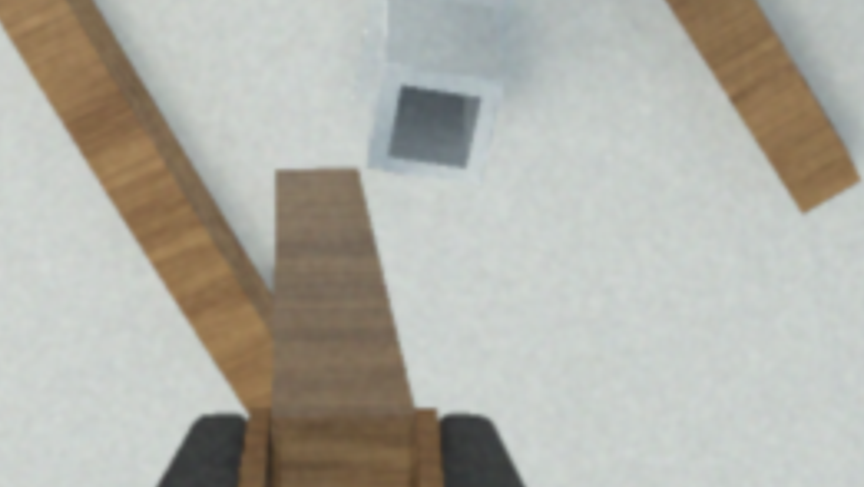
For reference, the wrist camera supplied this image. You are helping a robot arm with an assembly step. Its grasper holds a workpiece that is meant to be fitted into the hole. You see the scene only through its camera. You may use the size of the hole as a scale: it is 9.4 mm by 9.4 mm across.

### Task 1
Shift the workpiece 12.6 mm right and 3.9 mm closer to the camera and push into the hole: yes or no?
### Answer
No. Swing the workpiece's back end 3.5° left and 17.3° farther from the camera, pivoting on its tip. Roll it 9.4° clockwise, as seen from its back end. Then make that move, and guide it straight in.

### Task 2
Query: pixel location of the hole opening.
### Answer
(434, 127)

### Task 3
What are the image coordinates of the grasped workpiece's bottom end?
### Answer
(317, 207)

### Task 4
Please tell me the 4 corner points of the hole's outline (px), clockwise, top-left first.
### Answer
(400, 84), (482, 97), (466, 169), (387, 157)

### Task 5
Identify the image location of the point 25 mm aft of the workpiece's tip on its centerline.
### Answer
(322, 260)

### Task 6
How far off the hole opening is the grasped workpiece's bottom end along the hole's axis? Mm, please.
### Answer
13.4 mm

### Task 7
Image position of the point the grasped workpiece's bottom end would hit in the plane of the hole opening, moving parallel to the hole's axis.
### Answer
(323, 152)

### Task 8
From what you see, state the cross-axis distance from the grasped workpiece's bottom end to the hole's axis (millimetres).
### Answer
13.2
